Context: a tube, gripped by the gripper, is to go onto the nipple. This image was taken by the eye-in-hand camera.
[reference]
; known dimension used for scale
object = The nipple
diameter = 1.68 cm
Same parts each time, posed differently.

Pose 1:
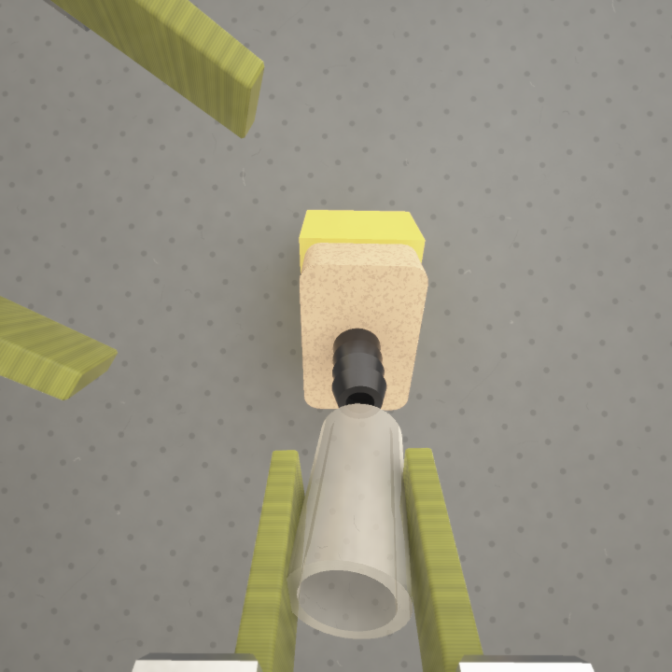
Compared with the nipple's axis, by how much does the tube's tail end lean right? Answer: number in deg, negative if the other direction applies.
-6
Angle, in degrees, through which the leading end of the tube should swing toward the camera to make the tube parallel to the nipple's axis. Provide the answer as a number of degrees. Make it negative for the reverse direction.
9
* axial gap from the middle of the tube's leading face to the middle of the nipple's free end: 0.92 cm

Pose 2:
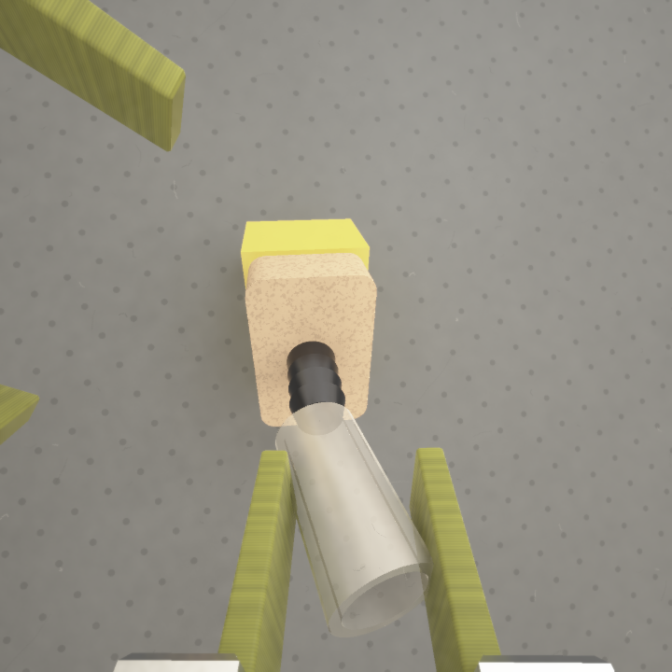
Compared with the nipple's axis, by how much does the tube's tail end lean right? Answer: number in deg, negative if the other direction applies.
12
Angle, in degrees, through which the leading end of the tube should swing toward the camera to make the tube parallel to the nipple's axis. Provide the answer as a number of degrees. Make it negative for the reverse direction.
0
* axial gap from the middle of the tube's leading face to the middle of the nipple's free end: 0.45 cm

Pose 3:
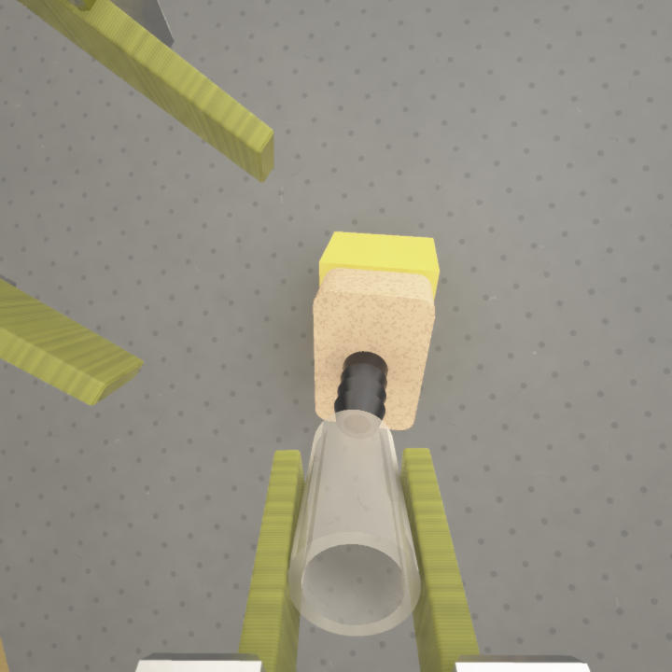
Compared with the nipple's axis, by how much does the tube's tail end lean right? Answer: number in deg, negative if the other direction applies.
5
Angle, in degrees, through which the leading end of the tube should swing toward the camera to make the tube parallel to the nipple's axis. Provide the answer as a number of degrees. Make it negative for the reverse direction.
19
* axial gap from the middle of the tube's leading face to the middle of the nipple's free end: 1.14 cm

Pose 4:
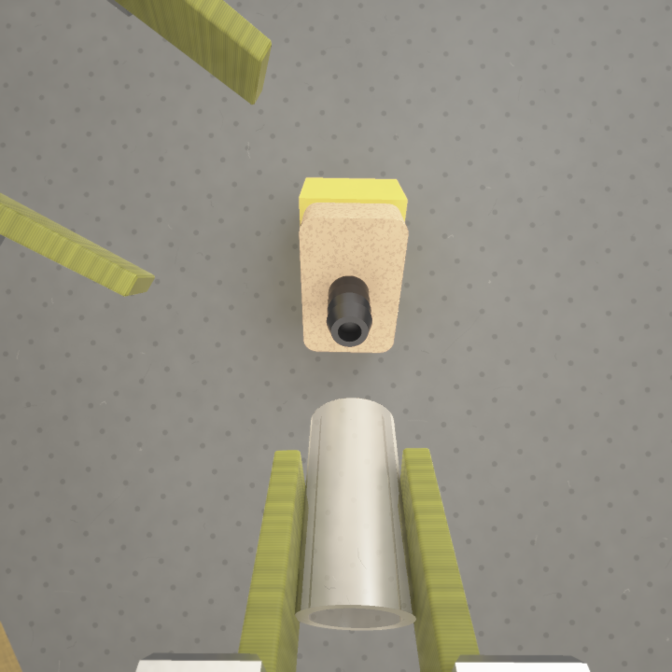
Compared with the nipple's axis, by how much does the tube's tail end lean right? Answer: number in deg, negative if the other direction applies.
-1
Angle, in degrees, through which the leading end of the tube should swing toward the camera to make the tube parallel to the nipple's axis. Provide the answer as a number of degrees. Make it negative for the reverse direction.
-7
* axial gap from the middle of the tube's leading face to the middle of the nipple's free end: 3.82 cm

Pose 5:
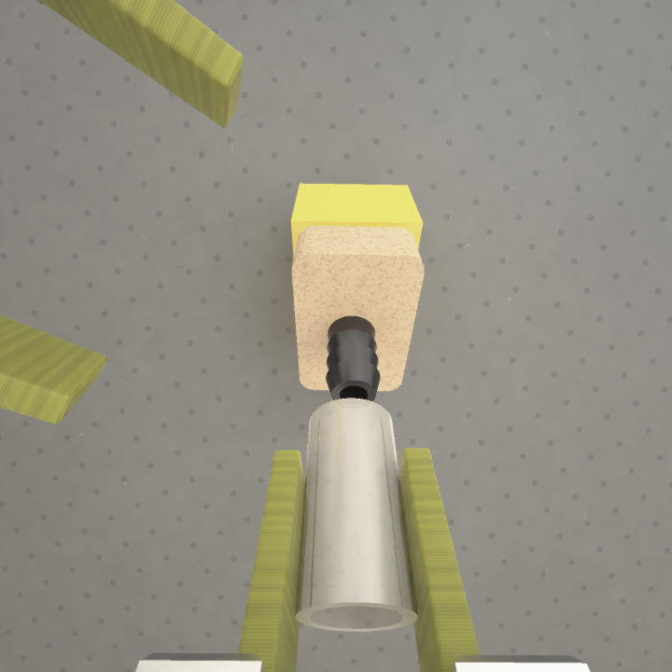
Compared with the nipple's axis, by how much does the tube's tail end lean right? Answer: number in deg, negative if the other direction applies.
0
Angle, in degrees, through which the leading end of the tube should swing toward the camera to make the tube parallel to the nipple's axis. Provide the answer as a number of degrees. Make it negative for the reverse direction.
0
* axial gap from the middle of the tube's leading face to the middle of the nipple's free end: 1.09 cm

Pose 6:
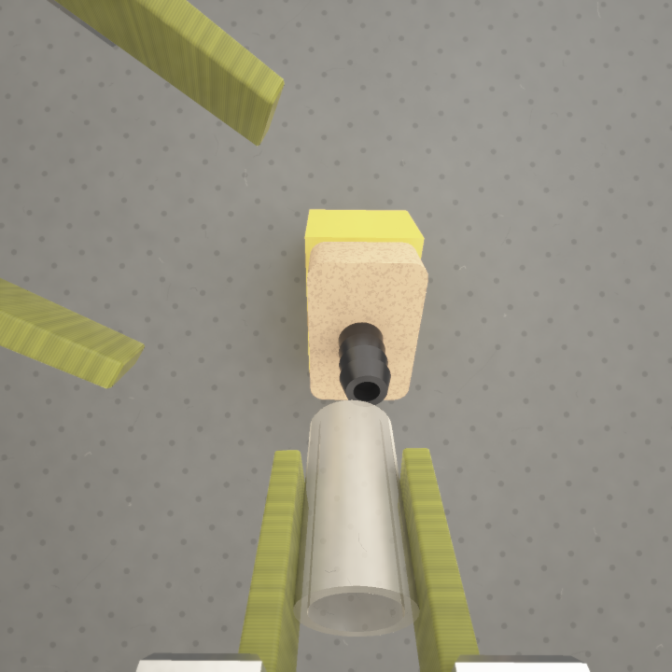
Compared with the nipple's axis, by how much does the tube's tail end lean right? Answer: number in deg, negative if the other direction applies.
-1
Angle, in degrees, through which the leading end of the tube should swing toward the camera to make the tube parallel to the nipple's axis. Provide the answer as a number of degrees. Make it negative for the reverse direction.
1
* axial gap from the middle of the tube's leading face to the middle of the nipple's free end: 1.59 cm

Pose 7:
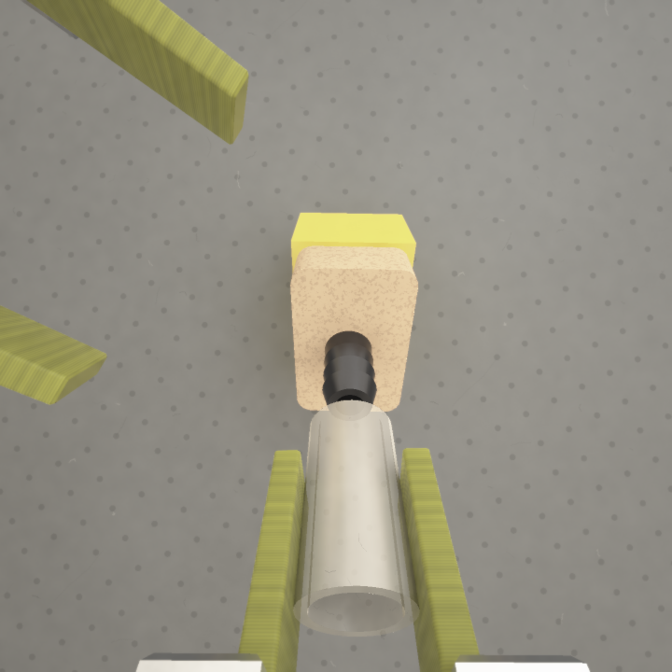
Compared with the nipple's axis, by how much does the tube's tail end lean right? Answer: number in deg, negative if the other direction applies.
0
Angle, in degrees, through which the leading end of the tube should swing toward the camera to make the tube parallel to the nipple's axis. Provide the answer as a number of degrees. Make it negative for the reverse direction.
0
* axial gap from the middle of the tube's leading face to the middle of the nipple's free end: 0.89 cm
